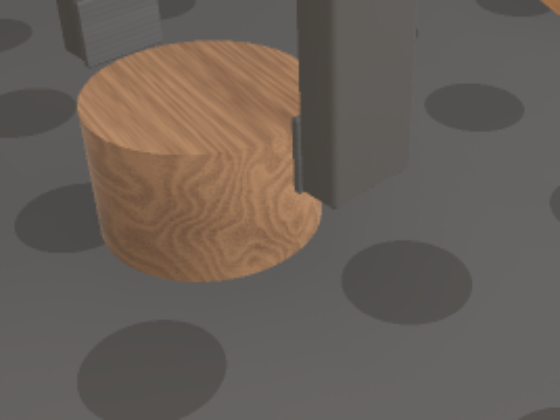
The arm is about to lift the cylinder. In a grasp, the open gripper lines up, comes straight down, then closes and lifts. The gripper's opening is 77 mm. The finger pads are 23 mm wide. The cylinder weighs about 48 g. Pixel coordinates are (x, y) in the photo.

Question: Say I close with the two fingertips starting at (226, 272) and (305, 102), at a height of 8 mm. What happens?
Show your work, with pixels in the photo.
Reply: Way in: clear.
The fingers overlap it by 25 mm from their tips.
Width at the pads: 54 mm
Once gripped, the pads press on it about 10° from head-on.
Weight: about 48 g
Center of mass: (206, 154), 15 mm horizontally from the middle of where it's gripped
The pads can hold that.
Answer: It's held firmly, and lifts cleanly.
